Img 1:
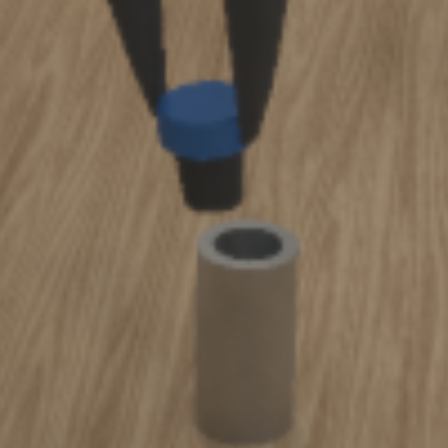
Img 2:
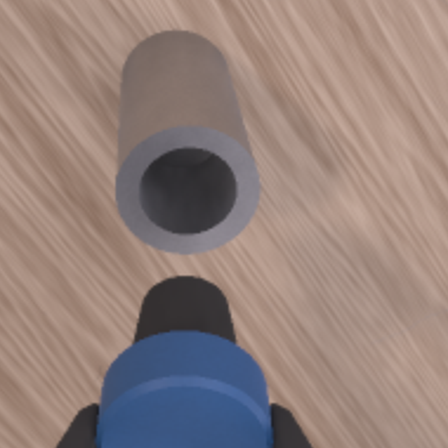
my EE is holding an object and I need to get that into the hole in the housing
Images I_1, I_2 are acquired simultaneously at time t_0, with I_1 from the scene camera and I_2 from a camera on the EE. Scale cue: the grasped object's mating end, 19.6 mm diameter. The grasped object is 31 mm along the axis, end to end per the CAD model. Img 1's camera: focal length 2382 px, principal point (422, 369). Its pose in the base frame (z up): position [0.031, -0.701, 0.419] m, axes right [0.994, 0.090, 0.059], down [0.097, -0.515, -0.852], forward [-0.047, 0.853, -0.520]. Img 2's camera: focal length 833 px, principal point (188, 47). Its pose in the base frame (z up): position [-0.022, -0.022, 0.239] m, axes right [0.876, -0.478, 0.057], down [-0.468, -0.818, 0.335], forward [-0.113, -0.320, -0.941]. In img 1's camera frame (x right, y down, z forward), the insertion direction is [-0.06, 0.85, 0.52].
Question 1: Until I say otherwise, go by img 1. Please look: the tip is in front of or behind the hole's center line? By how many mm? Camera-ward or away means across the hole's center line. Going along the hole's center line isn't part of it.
10.3 mm in front

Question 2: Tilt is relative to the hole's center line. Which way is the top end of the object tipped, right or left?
It's tipped left.
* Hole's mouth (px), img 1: (248, 244)
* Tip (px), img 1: (213, 199)
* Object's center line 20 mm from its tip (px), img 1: (208, 135)
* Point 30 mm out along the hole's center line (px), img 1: (250, 150)
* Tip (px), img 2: (185, 311)
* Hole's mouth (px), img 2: (188, 191)
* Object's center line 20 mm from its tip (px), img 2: (184, 394)
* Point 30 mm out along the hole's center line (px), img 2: (198, 279)
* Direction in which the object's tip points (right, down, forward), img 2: [0.00, -0.40, 0.92]
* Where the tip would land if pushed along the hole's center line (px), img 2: (180, 251)
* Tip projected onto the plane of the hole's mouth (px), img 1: (213, 260)

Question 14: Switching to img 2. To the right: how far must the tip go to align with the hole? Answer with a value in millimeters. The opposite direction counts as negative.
2.9

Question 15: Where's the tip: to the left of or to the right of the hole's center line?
Left
